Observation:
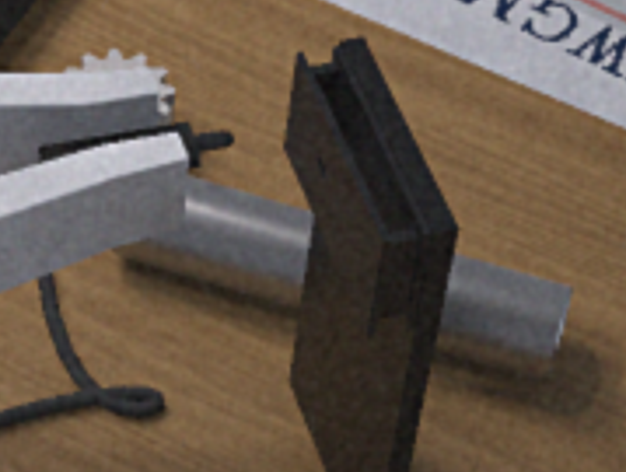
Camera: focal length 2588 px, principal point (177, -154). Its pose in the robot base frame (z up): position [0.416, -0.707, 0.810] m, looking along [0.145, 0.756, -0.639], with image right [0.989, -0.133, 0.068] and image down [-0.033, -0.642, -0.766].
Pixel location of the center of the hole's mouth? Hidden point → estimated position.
(322, 168)
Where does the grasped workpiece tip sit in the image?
(232, 137)
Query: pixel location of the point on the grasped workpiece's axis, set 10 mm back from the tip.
(192, 144)
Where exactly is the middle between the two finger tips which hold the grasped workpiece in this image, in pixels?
(165, 147)
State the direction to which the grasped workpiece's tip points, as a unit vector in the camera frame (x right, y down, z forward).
[0.96, -0.13, 0.26]
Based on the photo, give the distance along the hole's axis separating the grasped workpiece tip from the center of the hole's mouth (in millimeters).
21.2
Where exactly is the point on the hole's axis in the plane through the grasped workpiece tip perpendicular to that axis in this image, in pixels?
(238, 183)
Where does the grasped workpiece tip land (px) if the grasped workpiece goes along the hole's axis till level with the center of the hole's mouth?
(315, 123)
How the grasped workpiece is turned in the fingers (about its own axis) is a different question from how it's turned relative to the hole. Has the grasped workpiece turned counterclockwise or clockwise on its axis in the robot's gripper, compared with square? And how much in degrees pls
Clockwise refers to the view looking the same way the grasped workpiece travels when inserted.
Unclear from this view: somewhere between 15° clockwise and 52° counterclockwise. I'd look again from closer, or from another side.
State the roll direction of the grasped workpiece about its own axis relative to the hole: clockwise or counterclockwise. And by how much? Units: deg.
Unclear from this view: somewhere between 52° clockwise and 16° counterclockwise. A closer look or another angle would help.
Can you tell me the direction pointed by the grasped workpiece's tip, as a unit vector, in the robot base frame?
[0.99, 0.16, 0.00]
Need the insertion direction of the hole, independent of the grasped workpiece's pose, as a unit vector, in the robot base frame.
[0.99, 0.16, 0.00]
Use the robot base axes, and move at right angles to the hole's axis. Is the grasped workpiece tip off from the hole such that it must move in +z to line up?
No
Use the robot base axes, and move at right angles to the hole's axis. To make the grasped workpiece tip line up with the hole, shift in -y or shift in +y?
-y
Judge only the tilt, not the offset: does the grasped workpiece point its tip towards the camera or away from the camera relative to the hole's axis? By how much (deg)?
Unclear from this view: probably between 5° towards and 31° away. I'd look again from closer, or from another side.
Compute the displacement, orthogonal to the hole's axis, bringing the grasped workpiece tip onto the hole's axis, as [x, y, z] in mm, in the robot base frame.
[1.1, -7.1, -8.4]
